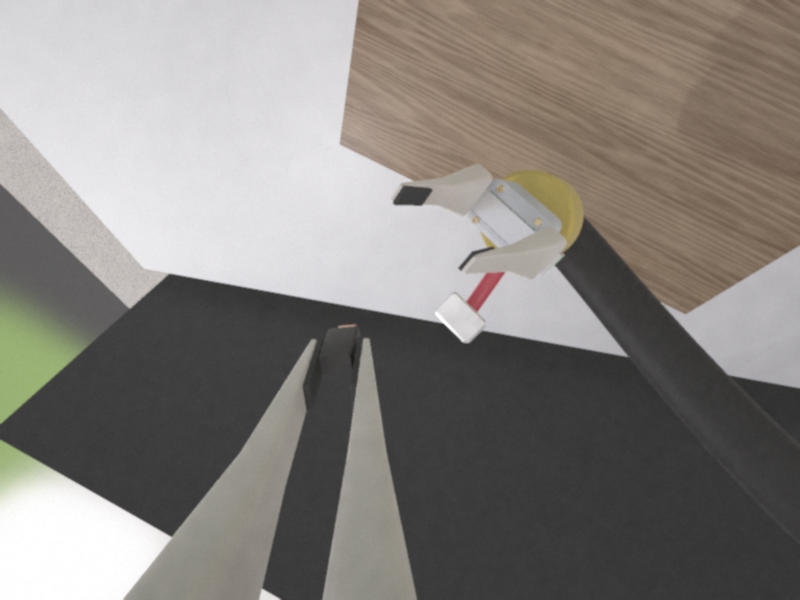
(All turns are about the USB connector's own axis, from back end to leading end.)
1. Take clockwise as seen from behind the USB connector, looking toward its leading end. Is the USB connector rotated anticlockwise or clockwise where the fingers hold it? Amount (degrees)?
5° anticlockwise

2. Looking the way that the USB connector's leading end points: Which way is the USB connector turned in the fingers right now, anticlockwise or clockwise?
Anticlockwise

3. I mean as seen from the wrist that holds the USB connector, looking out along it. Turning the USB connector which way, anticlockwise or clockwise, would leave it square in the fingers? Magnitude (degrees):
5° clockwise

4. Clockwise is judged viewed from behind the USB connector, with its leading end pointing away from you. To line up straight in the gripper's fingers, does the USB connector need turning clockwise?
Yes
